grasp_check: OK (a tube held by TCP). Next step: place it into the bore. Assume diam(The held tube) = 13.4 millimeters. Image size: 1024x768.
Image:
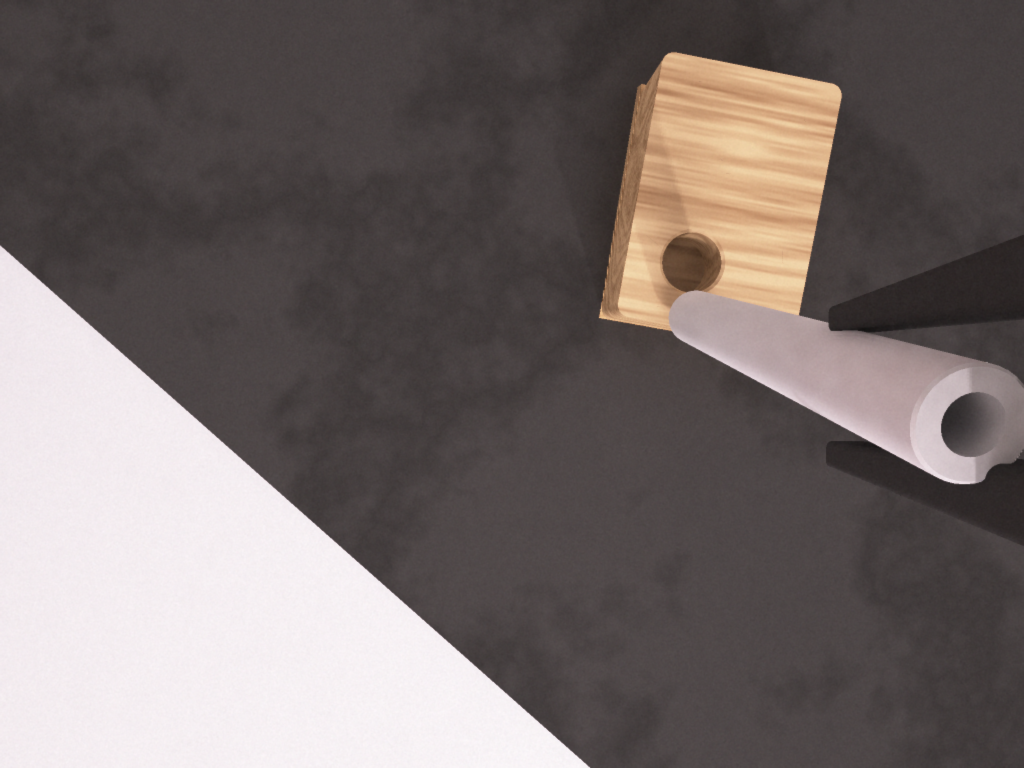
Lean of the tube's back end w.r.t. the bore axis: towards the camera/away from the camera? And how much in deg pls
towards, 2°
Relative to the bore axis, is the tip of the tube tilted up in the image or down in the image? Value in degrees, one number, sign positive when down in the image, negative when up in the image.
-7
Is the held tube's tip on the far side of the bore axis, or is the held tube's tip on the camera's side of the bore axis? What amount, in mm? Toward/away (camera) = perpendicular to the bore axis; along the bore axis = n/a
camera's side, 4.1 mm
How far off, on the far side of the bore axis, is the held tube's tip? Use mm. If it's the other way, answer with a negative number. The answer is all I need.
-4.1
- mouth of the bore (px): (692, 262)
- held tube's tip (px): (694, 317)
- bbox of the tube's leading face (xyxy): [668, 290, 721, 343]
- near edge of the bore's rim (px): (663, 268)
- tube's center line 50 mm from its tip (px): (760, 342)
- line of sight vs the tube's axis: 15°
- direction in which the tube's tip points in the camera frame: [-0.03, -0.19, 0.98]
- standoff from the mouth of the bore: 6.8 mm
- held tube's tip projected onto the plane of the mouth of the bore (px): (688, 317)
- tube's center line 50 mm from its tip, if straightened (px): (765, 310)
